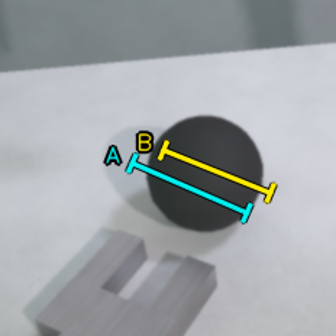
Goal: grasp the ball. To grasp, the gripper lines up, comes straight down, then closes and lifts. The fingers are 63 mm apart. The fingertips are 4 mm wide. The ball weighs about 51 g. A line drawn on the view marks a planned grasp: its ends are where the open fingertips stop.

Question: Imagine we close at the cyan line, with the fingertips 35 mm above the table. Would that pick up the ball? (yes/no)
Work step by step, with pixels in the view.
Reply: Open fingertips: (132, 163) and (246, 212)
Way in: clear.
The fingers overlap it by 14 mm from their tips.
They meet a corner or a slope.
That's too steep for friction to hold.
Answer: no
